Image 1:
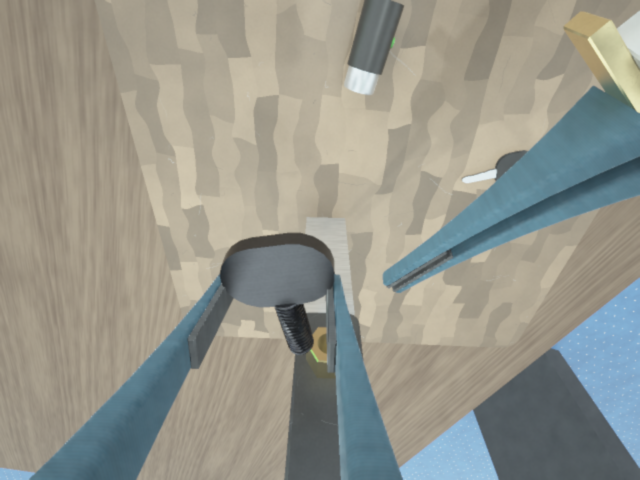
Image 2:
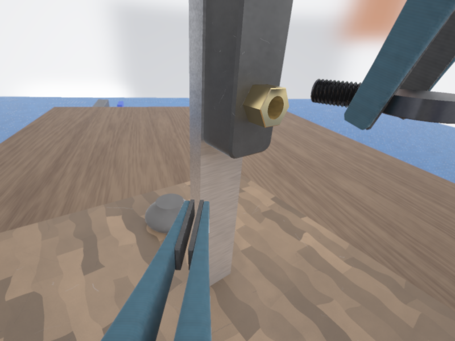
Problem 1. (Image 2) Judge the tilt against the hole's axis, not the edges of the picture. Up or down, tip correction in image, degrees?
Up 3°

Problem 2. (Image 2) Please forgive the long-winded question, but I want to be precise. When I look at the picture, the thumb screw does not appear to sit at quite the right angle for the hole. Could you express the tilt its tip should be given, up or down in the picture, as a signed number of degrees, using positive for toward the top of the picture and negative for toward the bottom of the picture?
+3°

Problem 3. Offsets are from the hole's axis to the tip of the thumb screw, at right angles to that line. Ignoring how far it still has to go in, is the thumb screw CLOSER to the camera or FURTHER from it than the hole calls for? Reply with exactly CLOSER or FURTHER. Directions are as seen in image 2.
FURTHER

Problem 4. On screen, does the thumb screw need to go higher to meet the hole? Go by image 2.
No

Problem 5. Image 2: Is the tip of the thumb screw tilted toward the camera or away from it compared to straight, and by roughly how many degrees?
Toward the camera, 10°
